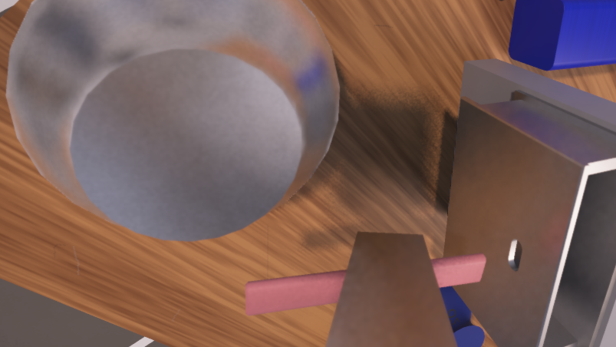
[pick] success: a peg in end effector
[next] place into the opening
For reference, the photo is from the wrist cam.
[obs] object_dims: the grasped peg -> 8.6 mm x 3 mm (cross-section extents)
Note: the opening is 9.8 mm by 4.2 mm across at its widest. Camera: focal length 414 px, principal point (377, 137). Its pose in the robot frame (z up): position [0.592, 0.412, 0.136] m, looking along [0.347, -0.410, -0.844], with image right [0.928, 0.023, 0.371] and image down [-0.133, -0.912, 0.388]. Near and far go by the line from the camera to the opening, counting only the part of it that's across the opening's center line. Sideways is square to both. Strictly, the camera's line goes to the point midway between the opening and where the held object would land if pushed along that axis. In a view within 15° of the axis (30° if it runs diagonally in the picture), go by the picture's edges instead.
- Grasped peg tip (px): (481, 267)
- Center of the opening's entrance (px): (515, 255)
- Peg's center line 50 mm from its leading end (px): (286, 293)
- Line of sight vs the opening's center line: 55.5 degrees
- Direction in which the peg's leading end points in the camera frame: [0.95, -0.02, 0.32]
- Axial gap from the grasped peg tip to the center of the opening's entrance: 11 mm
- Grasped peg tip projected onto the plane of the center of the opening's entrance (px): (516, 257)
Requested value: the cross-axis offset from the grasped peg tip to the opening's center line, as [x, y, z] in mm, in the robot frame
[0.0, 0.3, -0.4]
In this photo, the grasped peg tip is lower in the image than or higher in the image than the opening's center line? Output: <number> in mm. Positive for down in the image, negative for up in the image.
+1
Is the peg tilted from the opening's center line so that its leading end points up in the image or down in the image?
Down
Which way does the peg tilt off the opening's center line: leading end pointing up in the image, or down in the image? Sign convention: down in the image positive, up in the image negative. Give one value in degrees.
+6.8
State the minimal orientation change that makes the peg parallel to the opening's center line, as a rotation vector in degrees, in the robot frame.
[0, 4, 6]
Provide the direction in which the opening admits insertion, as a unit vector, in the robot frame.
[1.00, 0.00, 0.00]
